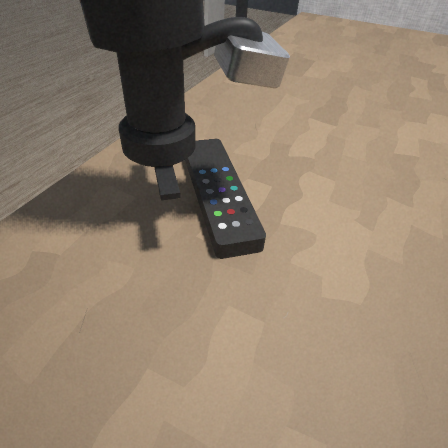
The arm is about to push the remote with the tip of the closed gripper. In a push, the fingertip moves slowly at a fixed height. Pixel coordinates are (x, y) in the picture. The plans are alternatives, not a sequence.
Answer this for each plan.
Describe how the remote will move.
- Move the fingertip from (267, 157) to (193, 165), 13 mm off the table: It slides, and turns counterclockwise by about 25° (seen from above).
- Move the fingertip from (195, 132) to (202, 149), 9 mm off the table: It slides along with almost no turn.
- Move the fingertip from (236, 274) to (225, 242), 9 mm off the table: It slides along with almost no turn.
